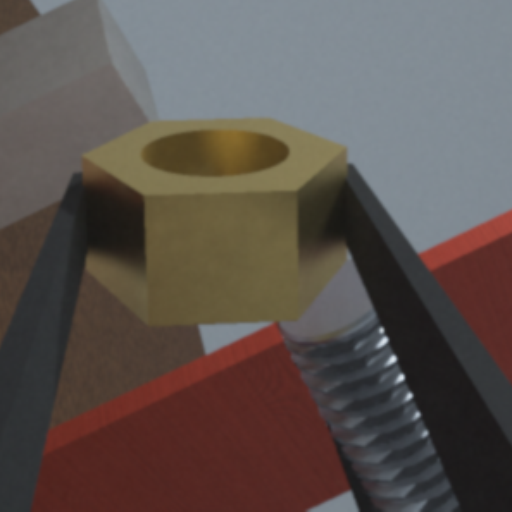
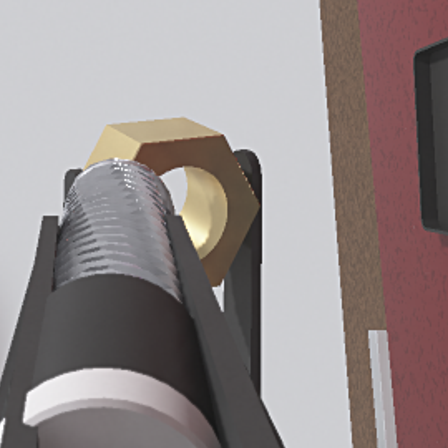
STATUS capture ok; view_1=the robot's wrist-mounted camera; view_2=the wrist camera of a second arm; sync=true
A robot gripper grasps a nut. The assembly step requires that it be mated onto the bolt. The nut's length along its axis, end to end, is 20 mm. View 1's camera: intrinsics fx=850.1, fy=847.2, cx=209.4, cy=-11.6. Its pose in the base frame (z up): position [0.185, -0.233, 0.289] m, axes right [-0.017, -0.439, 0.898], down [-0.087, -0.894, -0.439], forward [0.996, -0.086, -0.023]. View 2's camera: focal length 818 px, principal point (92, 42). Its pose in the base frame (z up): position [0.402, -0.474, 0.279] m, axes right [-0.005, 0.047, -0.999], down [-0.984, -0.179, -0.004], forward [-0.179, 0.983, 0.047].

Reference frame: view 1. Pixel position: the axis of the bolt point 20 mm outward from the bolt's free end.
(285, 202)

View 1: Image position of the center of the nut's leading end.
(217, 266)

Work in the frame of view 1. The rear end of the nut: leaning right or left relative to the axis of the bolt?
right

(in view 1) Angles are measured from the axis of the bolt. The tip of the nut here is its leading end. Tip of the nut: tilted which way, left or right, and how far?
25° to the left

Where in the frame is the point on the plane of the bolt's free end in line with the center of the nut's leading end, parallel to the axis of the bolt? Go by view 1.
(263, 354)

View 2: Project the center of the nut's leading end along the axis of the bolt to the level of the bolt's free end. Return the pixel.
(187, 246)

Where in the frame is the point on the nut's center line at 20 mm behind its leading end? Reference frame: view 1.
(215, 153)

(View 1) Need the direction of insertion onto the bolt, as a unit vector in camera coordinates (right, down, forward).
[0.44, 0.89, 0.14]

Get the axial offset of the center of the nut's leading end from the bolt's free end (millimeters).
18 mm

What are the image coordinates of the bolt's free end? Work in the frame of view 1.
(332, 295)

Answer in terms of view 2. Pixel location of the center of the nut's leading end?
(182, 217)

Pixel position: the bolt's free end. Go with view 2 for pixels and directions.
(119, 209)

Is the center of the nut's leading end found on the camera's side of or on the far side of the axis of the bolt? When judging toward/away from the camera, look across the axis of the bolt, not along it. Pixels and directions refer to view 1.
camera's side

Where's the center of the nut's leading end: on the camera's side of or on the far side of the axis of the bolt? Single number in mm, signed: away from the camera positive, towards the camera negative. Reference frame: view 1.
-6

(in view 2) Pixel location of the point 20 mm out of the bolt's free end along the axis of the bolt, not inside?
(120, 182)
